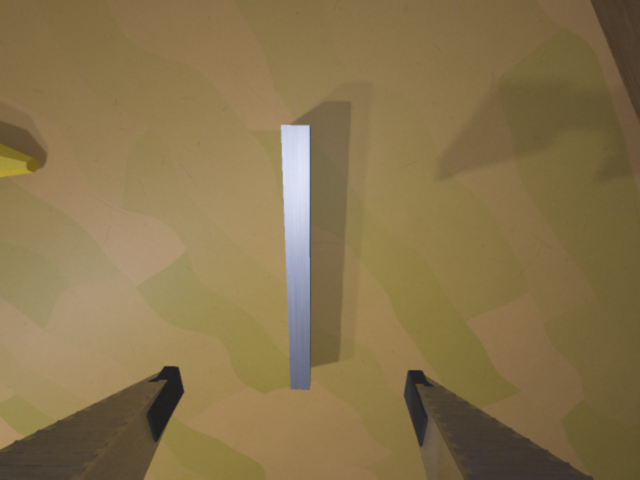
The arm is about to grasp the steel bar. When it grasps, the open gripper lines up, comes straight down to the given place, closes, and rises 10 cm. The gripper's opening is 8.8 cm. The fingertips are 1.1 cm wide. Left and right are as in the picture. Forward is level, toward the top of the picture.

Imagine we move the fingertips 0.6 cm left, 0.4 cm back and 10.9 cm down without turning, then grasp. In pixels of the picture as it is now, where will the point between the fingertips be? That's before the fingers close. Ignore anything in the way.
(300, 267)

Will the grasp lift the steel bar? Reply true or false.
true

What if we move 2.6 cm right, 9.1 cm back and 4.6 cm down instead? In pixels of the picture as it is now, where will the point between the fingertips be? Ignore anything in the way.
(343, 426)

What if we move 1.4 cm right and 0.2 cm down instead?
(329, 377)

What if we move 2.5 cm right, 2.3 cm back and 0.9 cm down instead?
(351, 401)

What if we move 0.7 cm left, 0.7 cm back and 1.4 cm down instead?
(280, 367)
